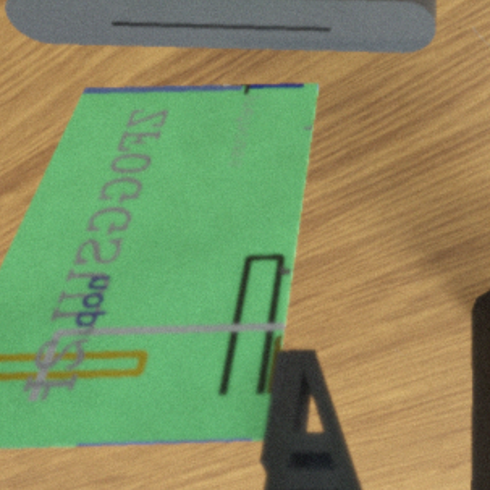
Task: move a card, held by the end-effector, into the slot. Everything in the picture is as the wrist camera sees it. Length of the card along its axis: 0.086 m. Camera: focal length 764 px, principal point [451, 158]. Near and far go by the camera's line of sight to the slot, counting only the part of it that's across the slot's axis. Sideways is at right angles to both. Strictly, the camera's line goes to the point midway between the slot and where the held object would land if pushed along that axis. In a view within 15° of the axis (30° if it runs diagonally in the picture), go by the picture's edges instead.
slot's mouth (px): [221, 26]
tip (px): [202, 86]
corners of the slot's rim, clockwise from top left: [115, 21], [326, 27], [326, 31], [116, 25]
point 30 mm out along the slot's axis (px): [195, 112]
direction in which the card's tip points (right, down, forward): [-0.03, -0.71, 0.70]
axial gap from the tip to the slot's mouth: 20.5 mm
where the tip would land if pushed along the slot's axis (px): [220, 29]

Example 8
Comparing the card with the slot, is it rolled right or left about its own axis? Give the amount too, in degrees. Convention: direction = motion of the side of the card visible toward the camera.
left, 2°

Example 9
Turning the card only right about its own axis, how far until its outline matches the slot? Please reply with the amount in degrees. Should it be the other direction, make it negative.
2

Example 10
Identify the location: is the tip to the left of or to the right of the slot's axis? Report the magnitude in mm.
left, 0.2 mm

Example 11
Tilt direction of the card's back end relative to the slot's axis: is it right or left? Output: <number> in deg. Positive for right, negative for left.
0

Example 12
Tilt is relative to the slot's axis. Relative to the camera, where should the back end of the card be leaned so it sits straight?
Away from the camera

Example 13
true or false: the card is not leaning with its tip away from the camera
false

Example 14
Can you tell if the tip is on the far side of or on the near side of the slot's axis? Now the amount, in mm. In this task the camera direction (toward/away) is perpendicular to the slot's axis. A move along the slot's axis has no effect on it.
far side, 1.1 mm
